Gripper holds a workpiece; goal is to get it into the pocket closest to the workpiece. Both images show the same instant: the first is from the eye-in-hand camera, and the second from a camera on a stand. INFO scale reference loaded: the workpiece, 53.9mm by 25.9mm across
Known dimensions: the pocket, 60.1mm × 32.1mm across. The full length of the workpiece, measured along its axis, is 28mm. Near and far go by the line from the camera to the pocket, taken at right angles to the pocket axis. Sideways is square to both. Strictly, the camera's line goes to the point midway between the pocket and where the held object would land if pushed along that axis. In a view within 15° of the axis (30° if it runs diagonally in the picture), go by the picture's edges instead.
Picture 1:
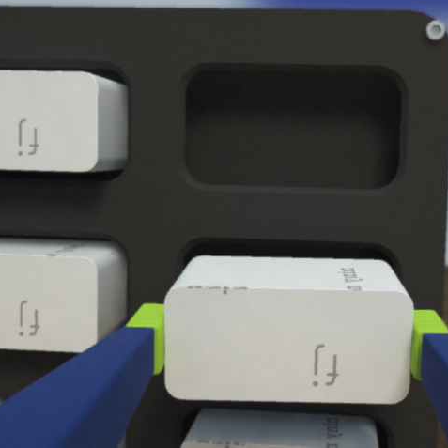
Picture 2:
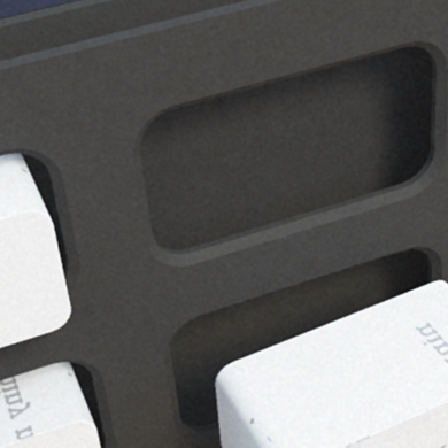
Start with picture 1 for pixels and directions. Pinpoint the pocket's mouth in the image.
(286, 302)
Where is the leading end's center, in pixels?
(289, 305)
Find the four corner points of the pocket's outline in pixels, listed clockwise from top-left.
(181, 242), (396, 249), (392, 363), (180, 353)
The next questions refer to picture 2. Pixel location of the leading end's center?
(336, 365)
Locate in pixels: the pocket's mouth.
(310, 345)
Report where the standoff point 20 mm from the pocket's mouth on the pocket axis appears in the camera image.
(352, 407)
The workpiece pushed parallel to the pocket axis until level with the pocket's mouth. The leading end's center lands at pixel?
(316, 337)
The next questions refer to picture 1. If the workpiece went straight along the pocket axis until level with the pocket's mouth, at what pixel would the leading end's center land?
(291, 297)
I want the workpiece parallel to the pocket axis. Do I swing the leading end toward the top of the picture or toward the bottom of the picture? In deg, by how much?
4° down
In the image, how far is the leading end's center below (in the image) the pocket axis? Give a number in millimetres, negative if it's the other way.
-1.6
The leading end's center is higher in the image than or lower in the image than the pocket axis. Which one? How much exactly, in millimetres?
1.6 mm higher
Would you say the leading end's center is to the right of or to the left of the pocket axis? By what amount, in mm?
1.6 mm right
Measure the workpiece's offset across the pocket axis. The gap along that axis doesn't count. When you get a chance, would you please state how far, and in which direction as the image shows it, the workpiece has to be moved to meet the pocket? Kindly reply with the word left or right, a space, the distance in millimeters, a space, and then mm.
left 1.6 mm
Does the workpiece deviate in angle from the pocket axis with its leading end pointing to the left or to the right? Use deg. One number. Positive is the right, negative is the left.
-4
